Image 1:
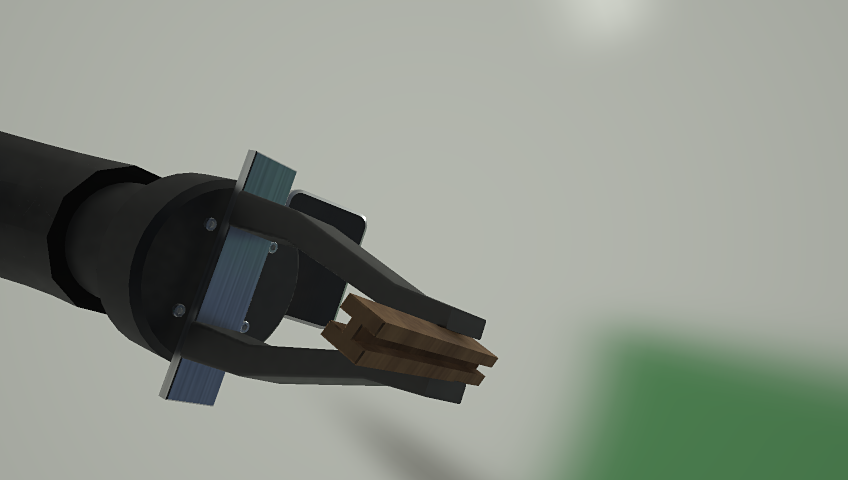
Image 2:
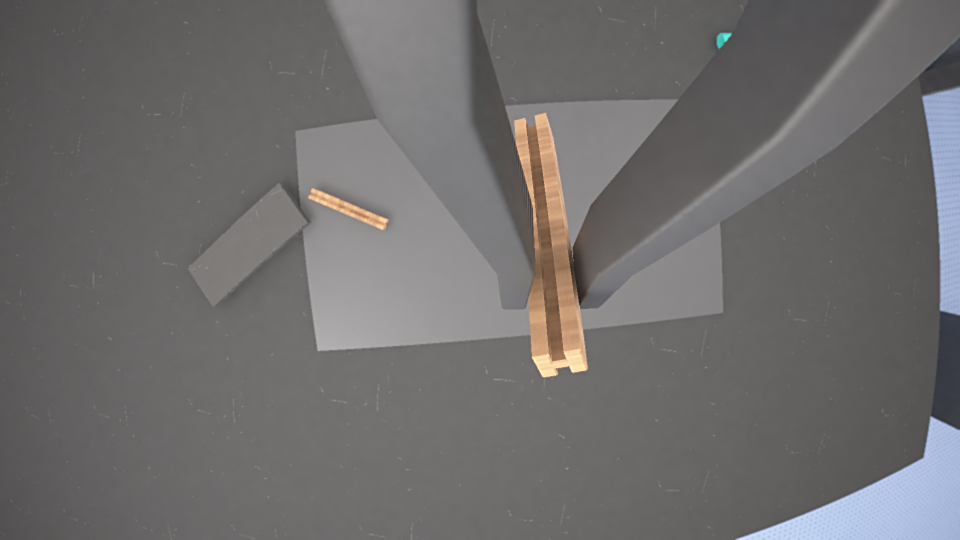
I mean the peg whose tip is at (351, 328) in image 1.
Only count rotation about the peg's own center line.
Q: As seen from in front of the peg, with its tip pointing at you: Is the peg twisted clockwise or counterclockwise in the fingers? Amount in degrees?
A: Clockwise, 19 degrees
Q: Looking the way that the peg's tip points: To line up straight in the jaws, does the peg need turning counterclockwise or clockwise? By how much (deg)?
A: Clockwise, 19 degrees
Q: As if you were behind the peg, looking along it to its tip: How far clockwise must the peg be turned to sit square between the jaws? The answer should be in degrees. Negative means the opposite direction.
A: 19
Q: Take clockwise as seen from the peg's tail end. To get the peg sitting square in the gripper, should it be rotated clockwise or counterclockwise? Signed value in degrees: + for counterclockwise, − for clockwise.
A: -19
